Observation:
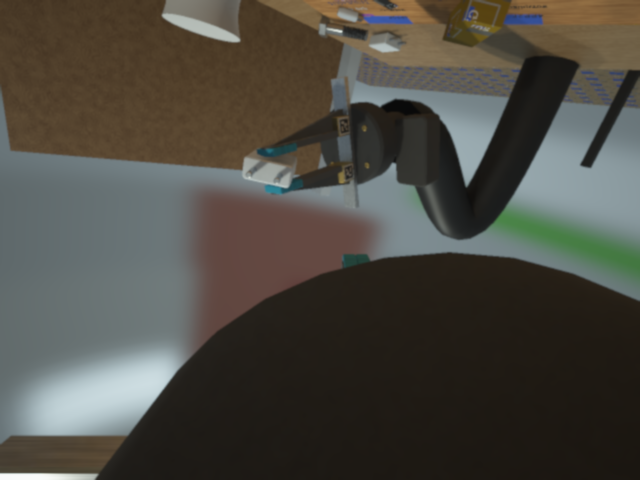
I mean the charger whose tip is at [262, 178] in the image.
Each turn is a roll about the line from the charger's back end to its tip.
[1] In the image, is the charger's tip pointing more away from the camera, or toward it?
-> toward
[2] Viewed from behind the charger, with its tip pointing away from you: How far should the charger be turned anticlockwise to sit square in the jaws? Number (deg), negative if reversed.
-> -20
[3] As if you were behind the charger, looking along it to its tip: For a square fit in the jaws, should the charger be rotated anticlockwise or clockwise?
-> clockwise
